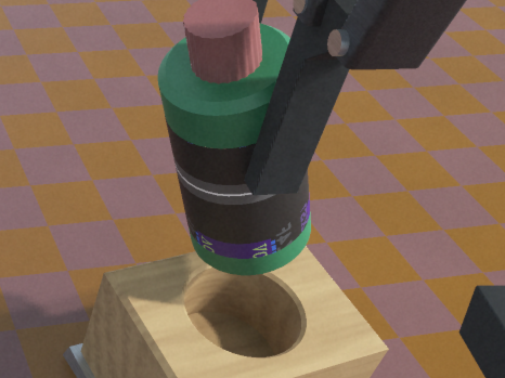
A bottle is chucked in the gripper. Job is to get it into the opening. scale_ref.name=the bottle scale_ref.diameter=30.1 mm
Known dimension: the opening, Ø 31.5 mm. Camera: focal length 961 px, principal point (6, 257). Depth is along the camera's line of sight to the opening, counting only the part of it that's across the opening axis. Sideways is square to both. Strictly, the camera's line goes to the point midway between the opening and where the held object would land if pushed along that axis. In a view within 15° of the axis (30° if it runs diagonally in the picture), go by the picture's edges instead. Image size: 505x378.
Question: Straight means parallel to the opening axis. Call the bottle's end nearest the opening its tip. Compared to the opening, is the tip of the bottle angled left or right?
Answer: Right.

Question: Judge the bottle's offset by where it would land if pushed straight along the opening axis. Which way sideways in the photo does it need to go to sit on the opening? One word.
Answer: right

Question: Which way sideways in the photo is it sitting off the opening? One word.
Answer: left

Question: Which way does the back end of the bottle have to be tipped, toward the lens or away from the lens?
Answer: Away from the lens

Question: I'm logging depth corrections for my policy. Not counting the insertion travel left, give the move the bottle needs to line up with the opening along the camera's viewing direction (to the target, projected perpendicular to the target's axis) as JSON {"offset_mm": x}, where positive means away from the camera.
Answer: {"offset_mm": -9.0}

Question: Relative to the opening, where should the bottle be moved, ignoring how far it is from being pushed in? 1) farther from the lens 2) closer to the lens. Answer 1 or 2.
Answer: 2
